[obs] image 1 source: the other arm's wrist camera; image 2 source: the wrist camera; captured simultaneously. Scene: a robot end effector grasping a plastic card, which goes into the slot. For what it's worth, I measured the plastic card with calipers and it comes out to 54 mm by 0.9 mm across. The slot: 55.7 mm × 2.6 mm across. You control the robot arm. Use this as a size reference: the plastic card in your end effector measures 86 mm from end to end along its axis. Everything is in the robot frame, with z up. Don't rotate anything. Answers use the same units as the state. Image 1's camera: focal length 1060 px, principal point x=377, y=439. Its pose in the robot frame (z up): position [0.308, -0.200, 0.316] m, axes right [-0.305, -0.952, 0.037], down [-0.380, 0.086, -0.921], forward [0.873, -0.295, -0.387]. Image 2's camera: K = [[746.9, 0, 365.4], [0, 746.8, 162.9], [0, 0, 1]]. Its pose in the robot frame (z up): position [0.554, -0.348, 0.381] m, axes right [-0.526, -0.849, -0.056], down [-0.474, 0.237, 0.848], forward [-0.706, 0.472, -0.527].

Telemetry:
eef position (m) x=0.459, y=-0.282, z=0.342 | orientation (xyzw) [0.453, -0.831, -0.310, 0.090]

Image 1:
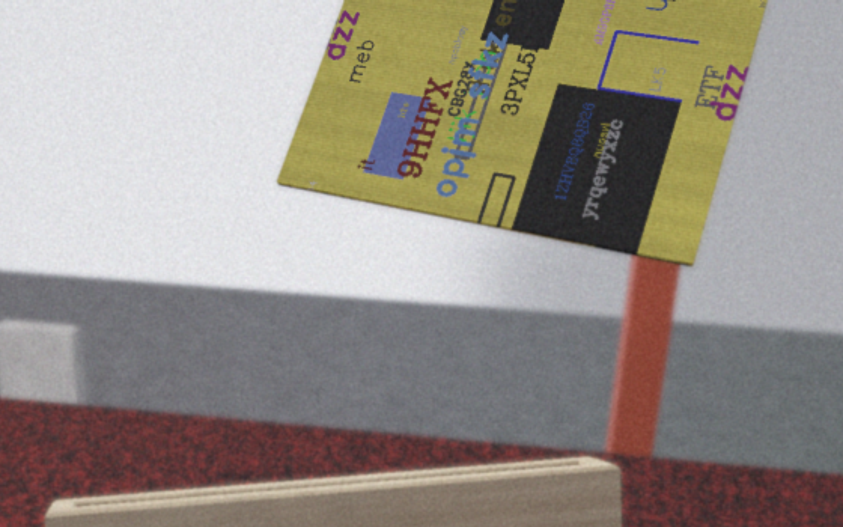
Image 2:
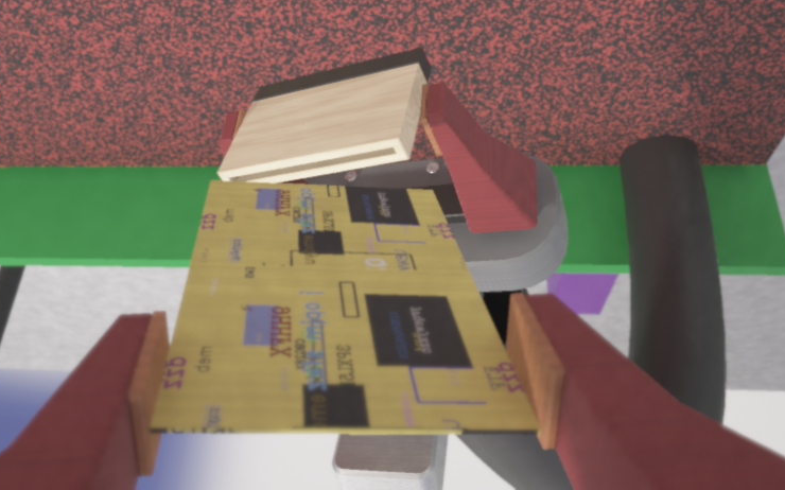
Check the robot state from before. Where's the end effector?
x=0.459, y=-0.282, z=0.342
